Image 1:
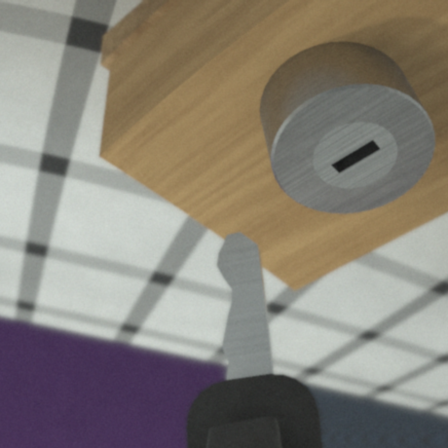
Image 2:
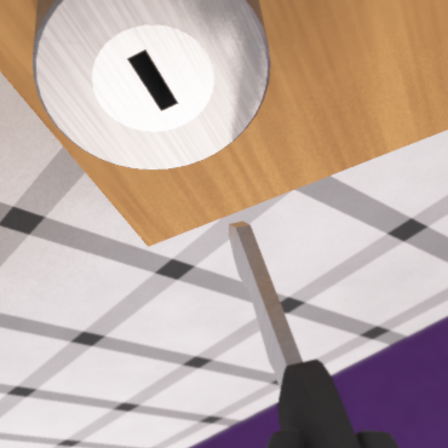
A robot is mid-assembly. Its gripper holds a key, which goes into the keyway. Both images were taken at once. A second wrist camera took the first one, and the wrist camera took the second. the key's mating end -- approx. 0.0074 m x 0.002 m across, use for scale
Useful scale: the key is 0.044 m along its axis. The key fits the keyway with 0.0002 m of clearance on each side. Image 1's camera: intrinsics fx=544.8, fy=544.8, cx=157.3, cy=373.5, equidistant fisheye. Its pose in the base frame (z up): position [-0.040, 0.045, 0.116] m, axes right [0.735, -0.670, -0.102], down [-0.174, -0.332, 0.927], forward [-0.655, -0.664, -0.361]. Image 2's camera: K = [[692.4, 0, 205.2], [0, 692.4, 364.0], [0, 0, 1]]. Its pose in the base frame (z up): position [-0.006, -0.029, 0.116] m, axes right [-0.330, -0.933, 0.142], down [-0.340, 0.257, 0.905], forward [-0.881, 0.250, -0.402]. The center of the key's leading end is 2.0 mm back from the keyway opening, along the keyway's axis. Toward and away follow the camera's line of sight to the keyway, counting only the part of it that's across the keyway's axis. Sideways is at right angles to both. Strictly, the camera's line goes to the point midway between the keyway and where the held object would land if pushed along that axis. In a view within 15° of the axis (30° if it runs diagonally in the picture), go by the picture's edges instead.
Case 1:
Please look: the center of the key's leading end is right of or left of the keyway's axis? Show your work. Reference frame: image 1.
Tip at [235, 236], keyway at [355, 156]
Gap along the axis ≈ 2.0 mm
Pushed straight in, it lands at [234, 227]
Its miss has a component of 134.9 px left
Scale that way ≈ 6.24 px/mm
Offset = 134.9 / 6.24 = 21.6 mm
Answer: Left
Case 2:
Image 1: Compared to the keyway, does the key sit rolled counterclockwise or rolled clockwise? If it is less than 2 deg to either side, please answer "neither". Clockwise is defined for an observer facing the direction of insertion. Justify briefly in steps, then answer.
Across its tip, its midline runs from [228, 237] to [241, 234]
Matched to the keyway, that would run from [230, 238] to [240, 233]
So it's rolled about 25° clockwise
Answer: Clockwise
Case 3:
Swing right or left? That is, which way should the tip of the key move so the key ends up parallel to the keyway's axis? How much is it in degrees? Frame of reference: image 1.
Left, 2 deg
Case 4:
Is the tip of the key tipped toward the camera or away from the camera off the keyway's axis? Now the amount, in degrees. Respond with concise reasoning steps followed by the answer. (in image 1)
Tip at [235, 236]
20 mm back along its center line: [246, 349]
If it were straight, that would be at [246, 338]
The difference has a component of 12.7 px away from the camera
At about 3.53 px/mm, that's 12.7 / 3.53 = 3.6 mm
Its back end leans asin(3.6 / 20) = 10° that way, so its tip points toward the camera
Answer: Toward, 10 deg
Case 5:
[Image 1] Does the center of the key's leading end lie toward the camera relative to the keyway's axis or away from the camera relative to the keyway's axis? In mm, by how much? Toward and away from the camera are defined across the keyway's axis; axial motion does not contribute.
Away, 10.4 mm
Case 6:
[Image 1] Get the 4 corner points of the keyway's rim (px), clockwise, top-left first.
[330, 164], [372, 139], [380, 148], [338, 173]
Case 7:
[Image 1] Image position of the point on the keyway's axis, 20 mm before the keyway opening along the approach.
[390, 257]
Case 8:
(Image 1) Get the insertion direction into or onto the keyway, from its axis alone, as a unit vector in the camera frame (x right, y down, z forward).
[0.00, -0.89, 0.46]
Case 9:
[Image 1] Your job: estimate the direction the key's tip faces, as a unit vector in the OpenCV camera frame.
[-0.03, -0.95, 0.30]
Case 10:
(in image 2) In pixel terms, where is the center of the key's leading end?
[235, 227]
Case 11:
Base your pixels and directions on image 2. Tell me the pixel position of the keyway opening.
[153, 81]
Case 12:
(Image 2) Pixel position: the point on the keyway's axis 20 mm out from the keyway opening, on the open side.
[161, 214]
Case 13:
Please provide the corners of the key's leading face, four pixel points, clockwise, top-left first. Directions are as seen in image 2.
[228, 223], [243, 221], [242, 231], [228, 234]
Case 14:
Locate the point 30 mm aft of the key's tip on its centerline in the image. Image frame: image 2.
[307, 421]
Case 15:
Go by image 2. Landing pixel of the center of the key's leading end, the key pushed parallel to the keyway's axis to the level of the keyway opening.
[234, 217]
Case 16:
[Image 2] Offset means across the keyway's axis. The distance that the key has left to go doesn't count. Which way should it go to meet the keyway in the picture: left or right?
Left
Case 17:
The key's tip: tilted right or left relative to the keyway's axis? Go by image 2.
Left
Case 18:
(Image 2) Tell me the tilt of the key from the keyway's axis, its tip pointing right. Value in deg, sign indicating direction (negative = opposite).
-10
